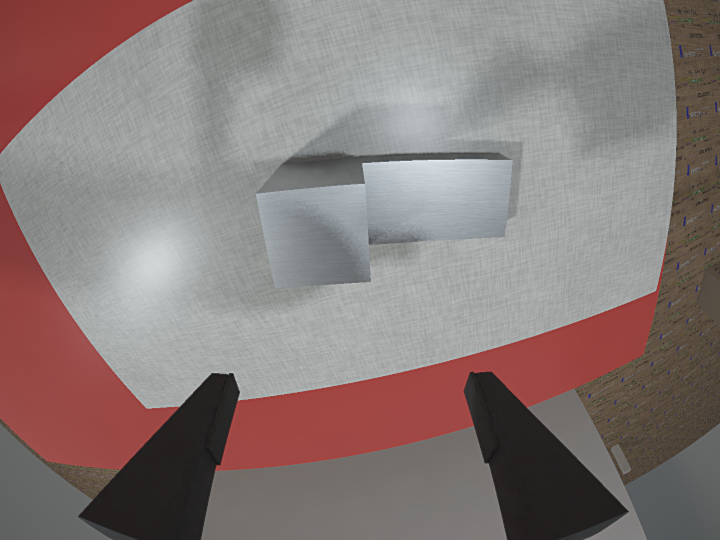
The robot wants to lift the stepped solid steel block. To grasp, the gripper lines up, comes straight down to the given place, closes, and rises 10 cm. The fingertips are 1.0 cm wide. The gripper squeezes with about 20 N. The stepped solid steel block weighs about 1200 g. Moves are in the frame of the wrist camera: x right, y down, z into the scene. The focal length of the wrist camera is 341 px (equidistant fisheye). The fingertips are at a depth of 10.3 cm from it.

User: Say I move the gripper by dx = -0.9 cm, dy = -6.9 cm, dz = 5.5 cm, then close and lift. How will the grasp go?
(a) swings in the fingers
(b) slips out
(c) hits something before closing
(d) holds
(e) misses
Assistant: d

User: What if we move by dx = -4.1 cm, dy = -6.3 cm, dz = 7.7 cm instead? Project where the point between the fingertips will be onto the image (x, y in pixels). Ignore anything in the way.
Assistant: (279, 221)

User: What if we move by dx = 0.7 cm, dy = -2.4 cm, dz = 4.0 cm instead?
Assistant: (370, 299)

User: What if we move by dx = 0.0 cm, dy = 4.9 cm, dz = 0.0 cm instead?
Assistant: (352, 506)

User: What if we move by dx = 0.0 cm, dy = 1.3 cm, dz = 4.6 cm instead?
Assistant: (354, 379)

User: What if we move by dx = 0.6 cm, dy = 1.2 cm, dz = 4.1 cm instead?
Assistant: (367, 382)

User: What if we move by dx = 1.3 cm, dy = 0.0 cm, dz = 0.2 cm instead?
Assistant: (391, 385)

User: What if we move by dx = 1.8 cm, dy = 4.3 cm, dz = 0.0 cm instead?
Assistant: (402, 492)

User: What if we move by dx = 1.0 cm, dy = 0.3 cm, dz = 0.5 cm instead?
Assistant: (382, 388)
